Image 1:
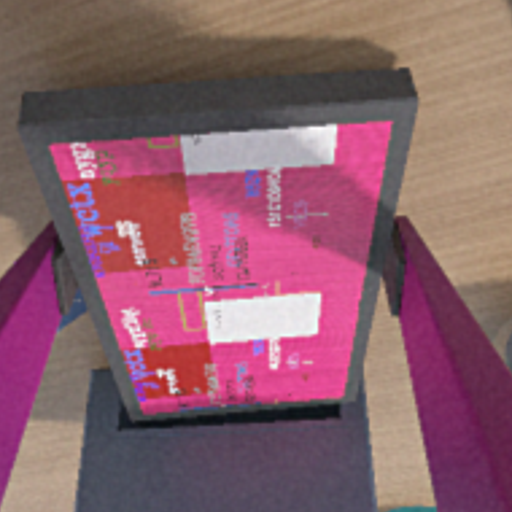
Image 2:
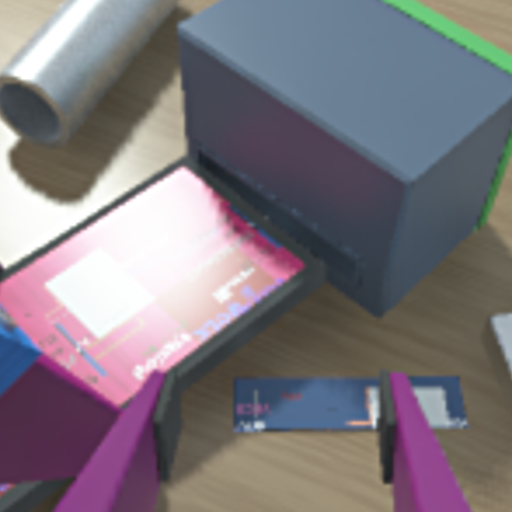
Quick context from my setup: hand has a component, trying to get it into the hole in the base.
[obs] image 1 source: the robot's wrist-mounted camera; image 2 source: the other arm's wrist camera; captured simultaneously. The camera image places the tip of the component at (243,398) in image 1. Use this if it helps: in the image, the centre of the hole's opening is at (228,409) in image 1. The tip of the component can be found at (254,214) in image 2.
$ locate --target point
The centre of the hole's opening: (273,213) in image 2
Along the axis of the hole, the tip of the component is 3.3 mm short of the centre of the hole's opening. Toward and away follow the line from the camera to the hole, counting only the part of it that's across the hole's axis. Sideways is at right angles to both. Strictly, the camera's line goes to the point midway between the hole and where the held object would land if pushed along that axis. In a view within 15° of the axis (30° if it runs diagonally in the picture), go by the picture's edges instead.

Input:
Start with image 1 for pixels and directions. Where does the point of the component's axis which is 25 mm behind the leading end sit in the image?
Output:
(240,361)

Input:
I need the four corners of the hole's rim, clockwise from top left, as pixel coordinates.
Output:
(120,400), (339,388), (341,418), (117,430)

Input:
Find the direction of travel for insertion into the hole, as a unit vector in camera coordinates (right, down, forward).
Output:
[0.09, 0.58, 0.81]

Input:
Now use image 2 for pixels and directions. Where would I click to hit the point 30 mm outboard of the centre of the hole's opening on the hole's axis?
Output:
(205,266)

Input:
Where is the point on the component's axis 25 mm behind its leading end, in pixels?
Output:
(193,257)

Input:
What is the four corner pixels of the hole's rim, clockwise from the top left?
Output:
(197,149), (356,262), (352,281), (198,169)

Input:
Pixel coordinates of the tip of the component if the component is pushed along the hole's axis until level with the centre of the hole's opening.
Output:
(261,209)

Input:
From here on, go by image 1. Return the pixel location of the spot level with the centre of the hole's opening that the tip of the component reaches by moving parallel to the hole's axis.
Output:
(244,402)

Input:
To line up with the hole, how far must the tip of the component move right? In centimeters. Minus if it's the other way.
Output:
-0.53

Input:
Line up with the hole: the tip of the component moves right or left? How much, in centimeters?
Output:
Left, 0.53 cm

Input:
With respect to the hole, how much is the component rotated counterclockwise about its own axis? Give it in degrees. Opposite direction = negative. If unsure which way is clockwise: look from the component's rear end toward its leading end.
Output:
+3.9

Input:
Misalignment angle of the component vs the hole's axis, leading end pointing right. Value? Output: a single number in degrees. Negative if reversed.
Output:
-5.6

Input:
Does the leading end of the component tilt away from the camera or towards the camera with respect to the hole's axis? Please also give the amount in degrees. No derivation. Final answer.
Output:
Towards, 1.4 degrees

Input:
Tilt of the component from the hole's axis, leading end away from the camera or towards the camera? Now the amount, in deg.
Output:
Towards, 1.4 degrees
